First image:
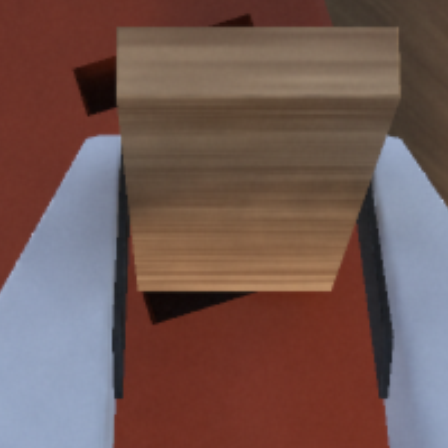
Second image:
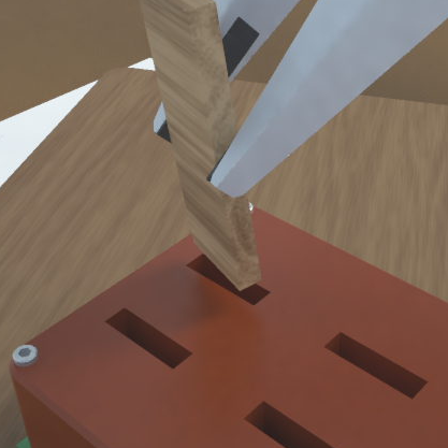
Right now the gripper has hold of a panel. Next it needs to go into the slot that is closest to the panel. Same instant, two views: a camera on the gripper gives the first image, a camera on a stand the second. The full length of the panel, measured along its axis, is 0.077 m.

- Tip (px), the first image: (234, 266)
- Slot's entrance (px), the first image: (234, 271)
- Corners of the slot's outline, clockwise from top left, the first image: (136, 275), (317, 218), (333, 268), (152, 325)
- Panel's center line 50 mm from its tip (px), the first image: (247, 151)
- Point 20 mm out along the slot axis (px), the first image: (233, 252)
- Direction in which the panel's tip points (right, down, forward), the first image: [0.00, 0.27, 0.96]
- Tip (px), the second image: (226, 261)
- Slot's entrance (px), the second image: (227, 278)
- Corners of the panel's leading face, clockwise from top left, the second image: (194, 243), (214, 233), (261, 280), (239, 291)
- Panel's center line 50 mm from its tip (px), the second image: (194, 99)
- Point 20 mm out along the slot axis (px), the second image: (225, 219)
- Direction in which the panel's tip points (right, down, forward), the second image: [0.15, 0.78, 0.61]
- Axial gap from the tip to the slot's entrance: 6 mm
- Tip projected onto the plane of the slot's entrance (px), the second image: (227, 278)
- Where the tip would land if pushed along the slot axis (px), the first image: (234, 271)
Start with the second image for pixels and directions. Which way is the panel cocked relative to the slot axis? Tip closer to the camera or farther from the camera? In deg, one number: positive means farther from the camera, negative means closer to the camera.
1
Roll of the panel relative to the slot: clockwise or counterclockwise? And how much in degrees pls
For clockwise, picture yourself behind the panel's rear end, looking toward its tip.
Clockwise, 17 deg
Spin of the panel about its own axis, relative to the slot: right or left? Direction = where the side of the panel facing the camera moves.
Left
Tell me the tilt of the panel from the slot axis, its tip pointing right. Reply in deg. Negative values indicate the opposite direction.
7
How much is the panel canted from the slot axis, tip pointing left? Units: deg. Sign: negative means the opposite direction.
-7
